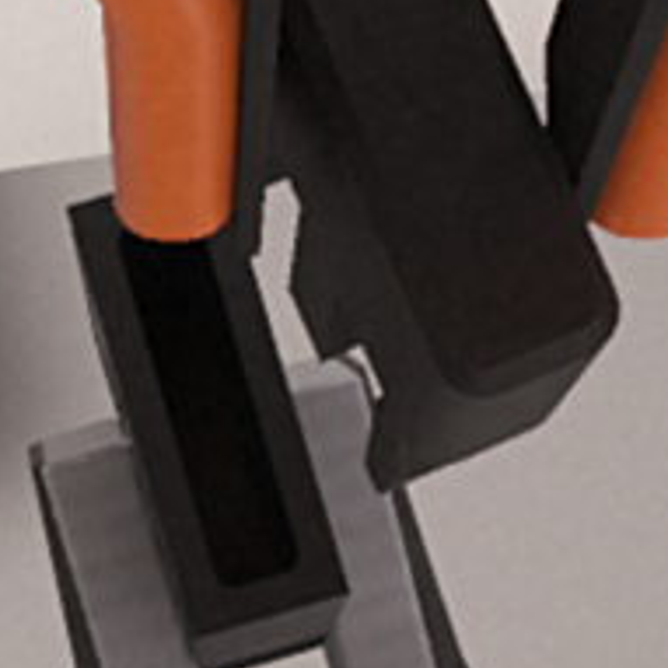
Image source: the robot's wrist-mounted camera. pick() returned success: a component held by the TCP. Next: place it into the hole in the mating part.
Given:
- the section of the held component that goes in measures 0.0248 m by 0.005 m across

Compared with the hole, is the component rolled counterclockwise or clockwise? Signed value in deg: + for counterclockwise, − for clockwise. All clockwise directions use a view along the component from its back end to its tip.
+7

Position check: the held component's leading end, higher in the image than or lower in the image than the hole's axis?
higher

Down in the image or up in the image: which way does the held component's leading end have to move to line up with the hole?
down

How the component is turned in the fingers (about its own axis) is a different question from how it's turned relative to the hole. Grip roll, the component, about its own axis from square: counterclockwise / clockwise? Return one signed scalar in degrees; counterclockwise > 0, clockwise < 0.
+24

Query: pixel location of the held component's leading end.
(341, 311)

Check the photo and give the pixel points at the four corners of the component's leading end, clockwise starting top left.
(229, 160), (305, 126), (453, 463), (377, 497)

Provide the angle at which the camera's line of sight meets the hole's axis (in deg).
11

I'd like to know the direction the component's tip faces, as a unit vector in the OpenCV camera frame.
[0.01, -0.01, 1.00]

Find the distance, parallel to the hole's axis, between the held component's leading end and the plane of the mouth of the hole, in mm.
Hard to tell from nearly end-on: roughly 5 to 21 mm. A look from the side would help.

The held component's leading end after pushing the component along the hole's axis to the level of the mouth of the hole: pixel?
(326, 372)

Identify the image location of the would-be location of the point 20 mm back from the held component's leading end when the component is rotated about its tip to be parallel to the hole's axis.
(364, 218)
